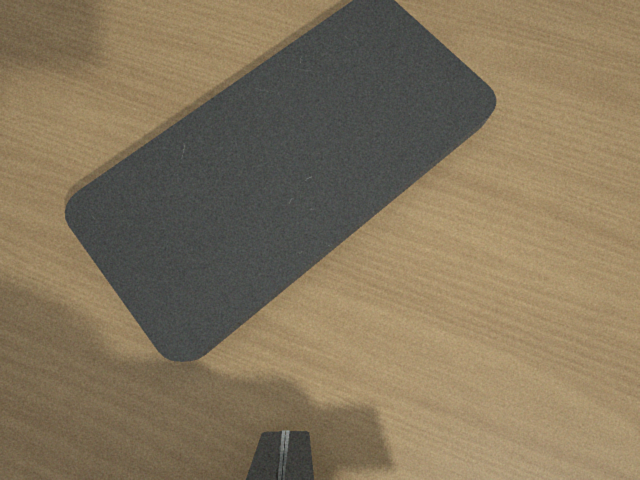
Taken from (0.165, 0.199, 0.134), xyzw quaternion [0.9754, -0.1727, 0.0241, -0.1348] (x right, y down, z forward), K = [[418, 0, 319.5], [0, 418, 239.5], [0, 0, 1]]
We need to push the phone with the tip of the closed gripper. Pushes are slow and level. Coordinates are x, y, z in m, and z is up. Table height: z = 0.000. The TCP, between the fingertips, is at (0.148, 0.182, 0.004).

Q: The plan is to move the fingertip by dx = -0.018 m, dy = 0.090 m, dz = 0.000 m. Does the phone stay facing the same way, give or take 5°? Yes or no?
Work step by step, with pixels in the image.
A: The push goes from (286, 435) to (148, 182).
In the image, it goes mostly up.
The center of mass is at (290, 158).
The push's line passes left of the center of mass.
Pushing up, left of the center of mass, turns it clockwise.
Answer: No

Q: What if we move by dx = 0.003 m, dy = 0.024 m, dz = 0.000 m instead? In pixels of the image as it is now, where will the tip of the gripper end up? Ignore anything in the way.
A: (268, 350)
